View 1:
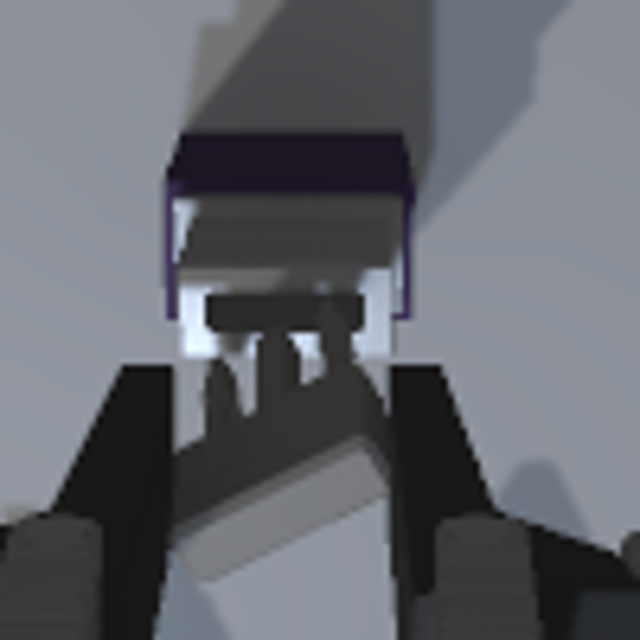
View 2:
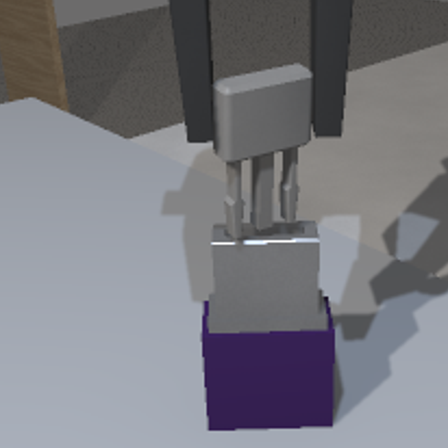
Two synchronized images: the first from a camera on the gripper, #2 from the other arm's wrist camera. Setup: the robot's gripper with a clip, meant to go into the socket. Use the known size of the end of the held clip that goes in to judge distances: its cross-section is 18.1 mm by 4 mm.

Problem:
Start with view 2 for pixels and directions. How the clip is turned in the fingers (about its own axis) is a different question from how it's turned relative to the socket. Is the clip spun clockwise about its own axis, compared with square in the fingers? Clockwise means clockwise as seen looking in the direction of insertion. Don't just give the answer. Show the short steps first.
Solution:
Across its tip, its midline runs from (230, 235) to (291, 218)
Square in the fingers, that would run from (226, 226) to (296, 226)
So it's rolled about 28° anticlockwise
So: No
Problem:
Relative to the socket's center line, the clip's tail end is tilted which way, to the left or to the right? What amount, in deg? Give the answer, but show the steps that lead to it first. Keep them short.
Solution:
Tip at (261, 226)
30 mm back along its center line: (263, 104)
If it were straight, that would be at (258, 99)
The difference has a component of 5.2 px to the right
At about 4.67 px/mm, that's 5.2 / 4.67 = 1.1 mm
Its tail end leans asin(1.1 / 30) = 2° that way, so its tip points to the left
So: Right, 2°
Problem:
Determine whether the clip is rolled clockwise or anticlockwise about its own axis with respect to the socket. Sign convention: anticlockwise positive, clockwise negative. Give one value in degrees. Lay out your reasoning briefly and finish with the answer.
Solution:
Across its tip, its midline runs from (230, 235) to (291, 218)
Matched to the socket, that would run from (226, 226) to (296, 226)
So it's rolled about 28° anticlockwise
So: +28
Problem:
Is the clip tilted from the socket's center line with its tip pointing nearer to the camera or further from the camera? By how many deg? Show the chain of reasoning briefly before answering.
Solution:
If it were straight, the clip would be seen about 65° from end-on
It's seen about 60° from end-on
Its tail end leans 65 - 60 = 5° nearer to the camera, so its tip points further from the camera
So: Further, 5°
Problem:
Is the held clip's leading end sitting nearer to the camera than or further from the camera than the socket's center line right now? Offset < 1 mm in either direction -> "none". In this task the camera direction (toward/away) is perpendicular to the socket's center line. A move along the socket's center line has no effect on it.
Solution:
Nearer
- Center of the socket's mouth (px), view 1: (285, 312)
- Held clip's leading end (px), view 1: (277, 342)
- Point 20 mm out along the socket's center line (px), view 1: (281, 377)
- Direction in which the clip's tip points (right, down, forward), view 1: [-0.04, -0.29, 0.96]
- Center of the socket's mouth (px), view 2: (264, 231)
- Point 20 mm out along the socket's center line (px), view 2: (262, 151)
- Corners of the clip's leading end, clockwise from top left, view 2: (226, 231), (286, 214), (295, 221), (235, 239)
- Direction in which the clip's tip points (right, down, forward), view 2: [0.00, 0.80, 0.61]
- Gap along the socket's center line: 2.6 mm
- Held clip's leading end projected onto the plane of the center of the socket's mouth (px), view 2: (261, 236)
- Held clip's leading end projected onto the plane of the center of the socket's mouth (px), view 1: (278, 334)
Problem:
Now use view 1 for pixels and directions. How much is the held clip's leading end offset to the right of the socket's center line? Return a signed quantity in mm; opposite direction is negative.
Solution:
-0.6
